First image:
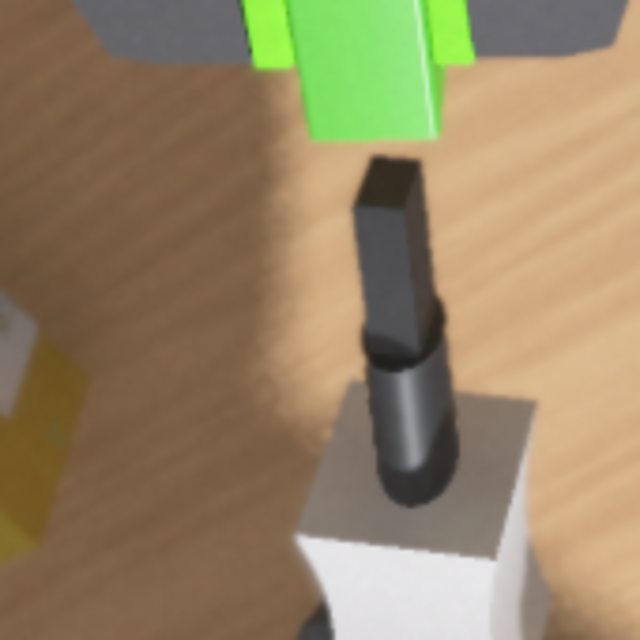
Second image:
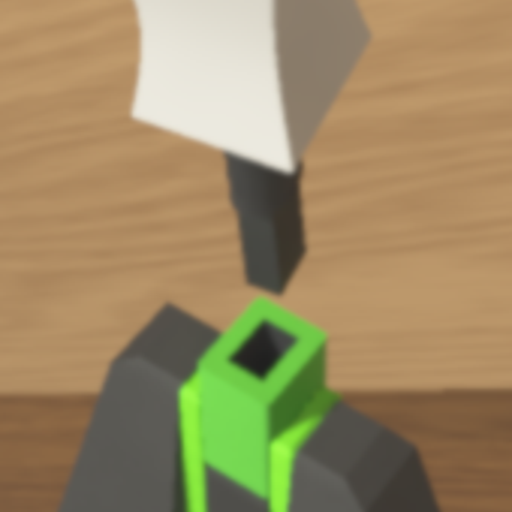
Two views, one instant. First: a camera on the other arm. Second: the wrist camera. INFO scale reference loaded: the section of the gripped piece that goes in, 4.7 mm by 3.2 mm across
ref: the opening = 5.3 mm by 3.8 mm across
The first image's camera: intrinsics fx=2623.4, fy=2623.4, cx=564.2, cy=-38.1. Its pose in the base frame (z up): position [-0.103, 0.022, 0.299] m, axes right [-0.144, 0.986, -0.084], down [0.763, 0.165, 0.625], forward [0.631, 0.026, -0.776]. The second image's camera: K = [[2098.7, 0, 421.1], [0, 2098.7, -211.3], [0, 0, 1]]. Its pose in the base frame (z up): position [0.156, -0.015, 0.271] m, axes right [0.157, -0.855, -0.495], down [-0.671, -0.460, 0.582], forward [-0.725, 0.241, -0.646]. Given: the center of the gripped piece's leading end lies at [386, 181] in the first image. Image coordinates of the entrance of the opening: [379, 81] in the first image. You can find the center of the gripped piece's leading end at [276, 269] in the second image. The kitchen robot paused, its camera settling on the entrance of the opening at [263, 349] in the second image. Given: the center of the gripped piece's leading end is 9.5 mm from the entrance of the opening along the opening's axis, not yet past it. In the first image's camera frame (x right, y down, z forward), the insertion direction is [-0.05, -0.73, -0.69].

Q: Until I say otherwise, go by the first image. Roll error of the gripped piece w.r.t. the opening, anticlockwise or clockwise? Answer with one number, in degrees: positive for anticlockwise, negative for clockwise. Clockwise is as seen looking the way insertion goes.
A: +9
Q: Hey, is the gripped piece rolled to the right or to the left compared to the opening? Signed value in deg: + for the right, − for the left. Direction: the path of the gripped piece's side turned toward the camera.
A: -9
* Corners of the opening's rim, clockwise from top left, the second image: [263, 317], [300, 338], [262, 382], [225, 360]
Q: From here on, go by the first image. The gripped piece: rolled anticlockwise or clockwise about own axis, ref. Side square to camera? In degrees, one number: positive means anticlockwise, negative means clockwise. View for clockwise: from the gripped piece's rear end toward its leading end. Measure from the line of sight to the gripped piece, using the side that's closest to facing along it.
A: +18
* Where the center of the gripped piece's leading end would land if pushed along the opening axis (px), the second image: [277, 343]
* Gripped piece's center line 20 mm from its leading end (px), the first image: [414, 417]
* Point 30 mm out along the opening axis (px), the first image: [426, 411]
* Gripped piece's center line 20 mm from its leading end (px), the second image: [258, 114]
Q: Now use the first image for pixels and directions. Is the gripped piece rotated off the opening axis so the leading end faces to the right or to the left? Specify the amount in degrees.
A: 1° right
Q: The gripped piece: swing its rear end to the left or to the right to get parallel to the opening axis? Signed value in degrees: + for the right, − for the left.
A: +1
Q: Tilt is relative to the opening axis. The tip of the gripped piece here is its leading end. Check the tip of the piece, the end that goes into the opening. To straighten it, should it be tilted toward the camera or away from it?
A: Toward the camera
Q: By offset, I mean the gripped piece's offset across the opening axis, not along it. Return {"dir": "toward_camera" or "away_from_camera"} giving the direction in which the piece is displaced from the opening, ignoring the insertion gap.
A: {"dir": "away_from_camera"}
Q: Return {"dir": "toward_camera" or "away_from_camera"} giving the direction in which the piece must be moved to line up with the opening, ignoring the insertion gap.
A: {"dir": "toward_camera"}
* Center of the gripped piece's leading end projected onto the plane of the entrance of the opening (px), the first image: [370, 67]
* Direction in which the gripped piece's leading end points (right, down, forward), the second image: [0.02, 0.73, 0.68]
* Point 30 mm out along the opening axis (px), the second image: [258, 97]
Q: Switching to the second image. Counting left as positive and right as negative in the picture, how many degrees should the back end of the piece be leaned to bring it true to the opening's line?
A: -3°
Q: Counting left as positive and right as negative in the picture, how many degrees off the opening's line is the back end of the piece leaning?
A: 3°
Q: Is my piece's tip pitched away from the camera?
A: Yes.
